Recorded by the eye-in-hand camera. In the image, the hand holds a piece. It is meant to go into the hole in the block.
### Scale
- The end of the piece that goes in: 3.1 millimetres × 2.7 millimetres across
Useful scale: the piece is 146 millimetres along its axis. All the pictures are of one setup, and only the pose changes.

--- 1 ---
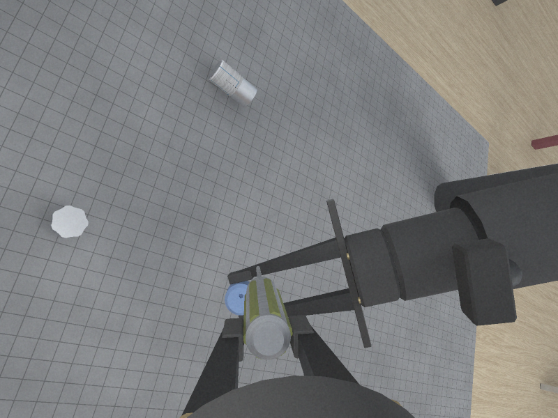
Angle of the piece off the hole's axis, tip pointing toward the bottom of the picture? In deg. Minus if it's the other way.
1

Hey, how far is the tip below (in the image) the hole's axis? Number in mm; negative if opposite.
-23.7

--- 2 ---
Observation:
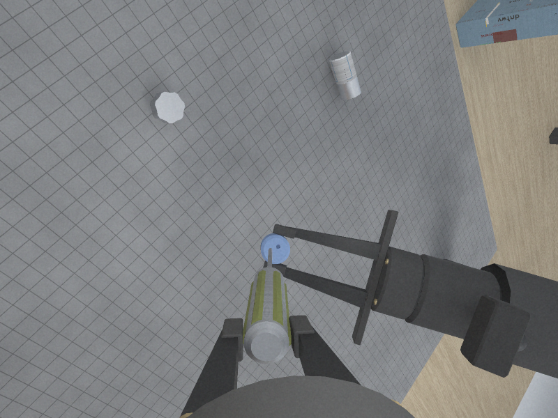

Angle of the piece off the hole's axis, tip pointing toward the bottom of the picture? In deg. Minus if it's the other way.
-5

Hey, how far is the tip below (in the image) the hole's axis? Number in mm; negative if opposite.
-2.6

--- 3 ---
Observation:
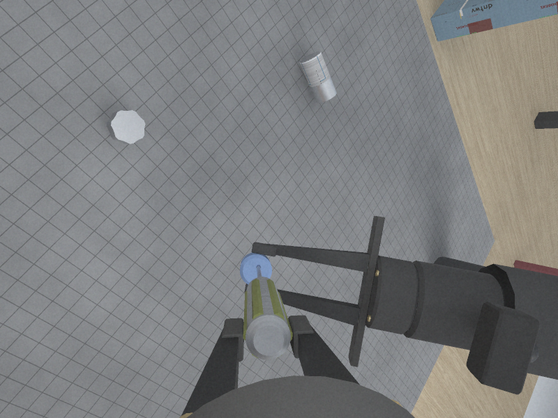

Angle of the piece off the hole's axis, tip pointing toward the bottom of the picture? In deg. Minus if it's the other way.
0

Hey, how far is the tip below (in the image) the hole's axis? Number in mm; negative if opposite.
0.0

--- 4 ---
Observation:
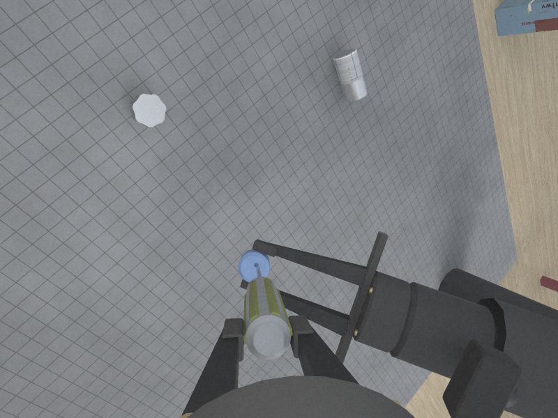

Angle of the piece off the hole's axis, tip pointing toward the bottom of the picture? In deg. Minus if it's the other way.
4

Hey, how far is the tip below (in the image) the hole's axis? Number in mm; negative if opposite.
-0.2

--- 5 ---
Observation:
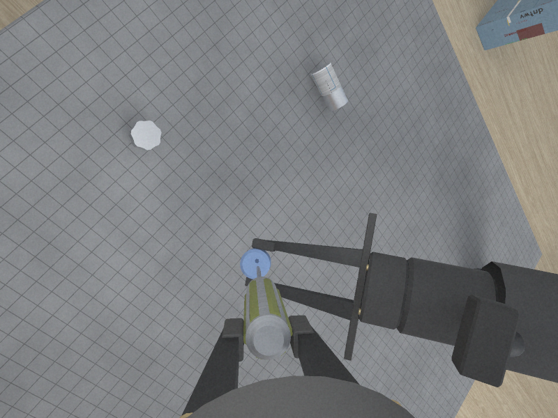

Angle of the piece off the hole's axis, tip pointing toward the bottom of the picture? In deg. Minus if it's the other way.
-3

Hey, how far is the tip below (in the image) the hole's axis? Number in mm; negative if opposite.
2.5

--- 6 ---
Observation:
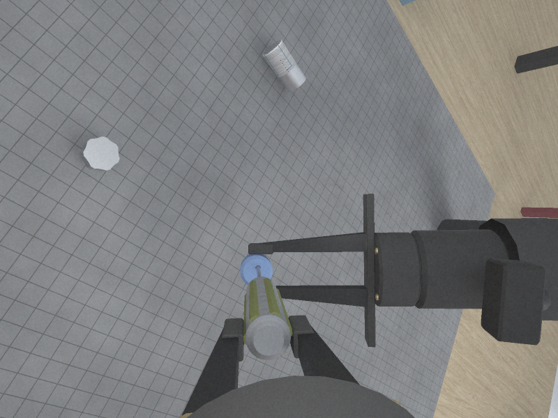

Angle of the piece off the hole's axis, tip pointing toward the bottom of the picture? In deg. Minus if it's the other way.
0

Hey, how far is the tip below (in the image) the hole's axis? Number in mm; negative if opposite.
0.0

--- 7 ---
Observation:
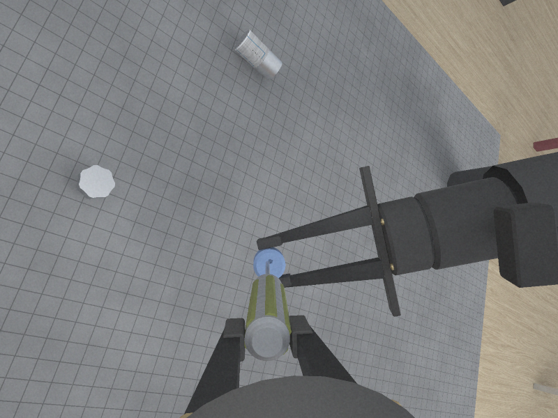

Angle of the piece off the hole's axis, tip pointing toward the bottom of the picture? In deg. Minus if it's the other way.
-1

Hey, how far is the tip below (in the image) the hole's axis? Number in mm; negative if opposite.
0.5

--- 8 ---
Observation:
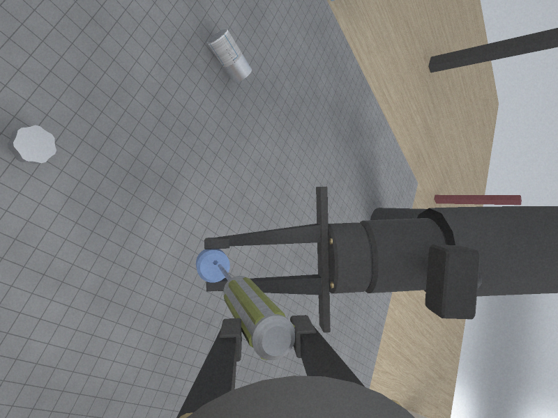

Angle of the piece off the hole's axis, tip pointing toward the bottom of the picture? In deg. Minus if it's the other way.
0

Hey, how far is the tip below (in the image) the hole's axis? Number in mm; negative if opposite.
2.1
